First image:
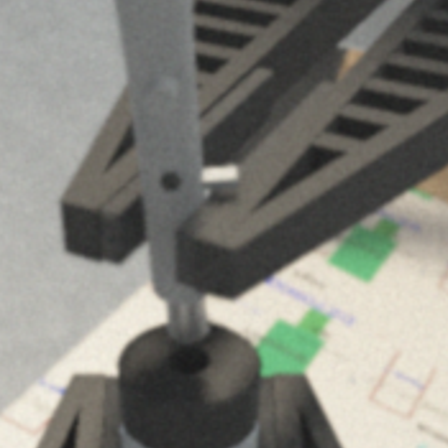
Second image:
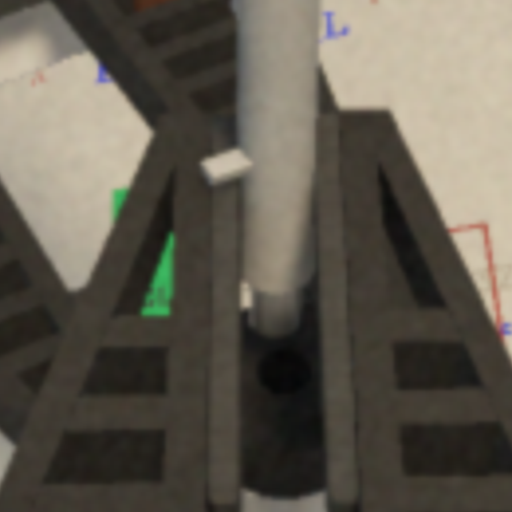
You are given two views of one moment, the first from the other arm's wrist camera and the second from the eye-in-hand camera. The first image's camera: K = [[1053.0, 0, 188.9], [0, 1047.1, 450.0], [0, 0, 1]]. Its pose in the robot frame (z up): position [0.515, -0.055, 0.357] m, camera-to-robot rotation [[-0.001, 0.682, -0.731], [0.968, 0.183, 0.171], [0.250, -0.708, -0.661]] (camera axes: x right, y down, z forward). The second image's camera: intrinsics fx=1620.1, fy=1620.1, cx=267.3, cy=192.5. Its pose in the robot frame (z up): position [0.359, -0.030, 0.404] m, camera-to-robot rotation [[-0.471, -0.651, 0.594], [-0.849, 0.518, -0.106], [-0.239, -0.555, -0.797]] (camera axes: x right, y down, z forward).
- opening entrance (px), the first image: (189, 360)
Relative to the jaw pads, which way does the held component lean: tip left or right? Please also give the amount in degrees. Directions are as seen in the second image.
2 deg left
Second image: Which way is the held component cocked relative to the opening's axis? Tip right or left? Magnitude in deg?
2 deg left
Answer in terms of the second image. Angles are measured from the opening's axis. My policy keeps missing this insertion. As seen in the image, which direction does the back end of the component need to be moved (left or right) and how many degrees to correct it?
Left, 2 degrees
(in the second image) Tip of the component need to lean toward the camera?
No
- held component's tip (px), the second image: (274, 319)
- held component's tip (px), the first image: (188, 330)
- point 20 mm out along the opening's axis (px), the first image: (189, 190)
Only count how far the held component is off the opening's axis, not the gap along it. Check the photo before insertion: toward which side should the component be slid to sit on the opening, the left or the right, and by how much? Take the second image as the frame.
The right, 0.6 mm
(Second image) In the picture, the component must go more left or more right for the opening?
More right
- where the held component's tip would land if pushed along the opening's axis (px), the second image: (275, 357)
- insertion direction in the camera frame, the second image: [0.02, 0.67, 0.75]
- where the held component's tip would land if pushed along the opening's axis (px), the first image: (188, 369)
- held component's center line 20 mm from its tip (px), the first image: (170, 158)
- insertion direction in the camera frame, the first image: [0.00, 0.73, 0.68]
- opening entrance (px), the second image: (283, 371)
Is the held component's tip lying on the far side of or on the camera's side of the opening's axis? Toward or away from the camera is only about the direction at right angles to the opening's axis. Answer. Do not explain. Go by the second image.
far side
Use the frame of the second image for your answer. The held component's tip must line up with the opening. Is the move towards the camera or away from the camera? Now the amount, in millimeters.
1.4 mm towards
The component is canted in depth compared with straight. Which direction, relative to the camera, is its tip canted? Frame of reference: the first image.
Away from the camera
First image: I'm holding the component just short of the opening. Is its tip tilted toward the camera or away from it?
Away from the camera.
